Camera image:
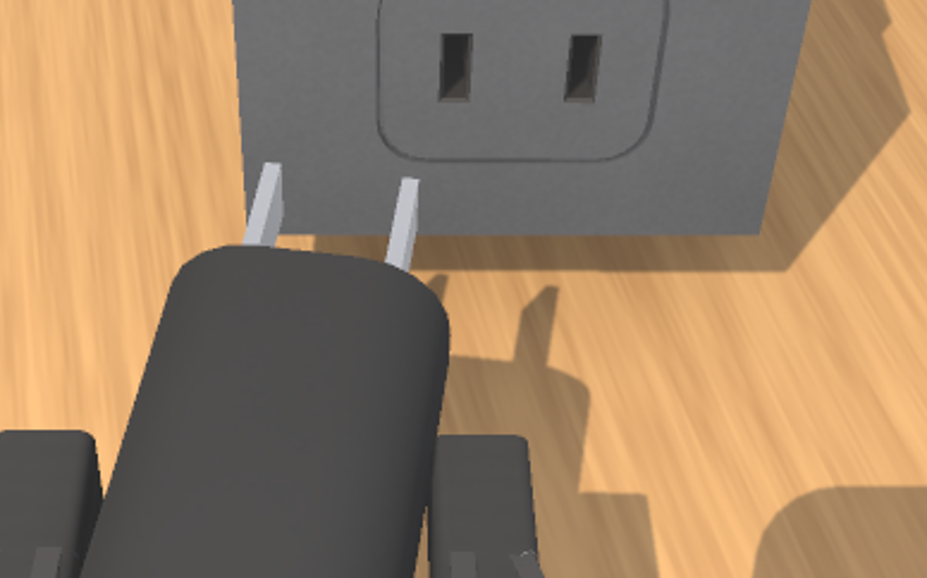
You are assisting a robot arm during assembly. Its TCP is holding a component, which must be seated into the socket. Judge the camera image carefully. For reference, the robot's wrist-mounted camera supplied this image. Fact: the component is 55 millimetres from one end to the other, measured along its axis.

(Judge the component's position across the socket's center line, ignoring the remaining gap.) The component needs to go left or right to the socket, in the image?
Right
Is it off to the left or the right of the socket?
left
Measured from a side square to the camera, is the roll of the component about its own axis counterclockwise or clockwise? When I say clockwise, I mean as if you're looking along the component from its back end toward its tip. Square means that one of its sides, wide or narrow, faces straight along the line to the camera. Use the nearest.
counterclockwise
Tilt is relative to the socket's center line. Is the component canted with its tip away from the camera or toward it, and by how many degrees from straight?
Tip toward the camera, 4°
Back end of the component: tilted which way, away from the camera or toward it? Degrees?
Away from the camera, 4°
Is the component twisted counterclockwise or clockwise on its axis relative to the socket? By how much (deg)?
clockwise, 1°
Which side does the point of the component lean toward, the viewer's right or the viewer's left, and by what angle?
The viewer's right, 9°
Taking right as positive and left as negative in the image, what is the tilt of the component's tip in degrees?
9°
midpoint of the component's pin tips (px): (342, 194)
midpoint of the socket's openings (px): (519, 69)
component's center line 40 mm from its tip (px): (262, 536)
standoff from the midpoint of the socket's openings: 1.88 cm
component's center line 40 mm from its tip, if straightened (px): (338, 514)
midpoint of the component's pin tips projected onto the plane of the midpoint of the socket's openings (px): (343, 79)
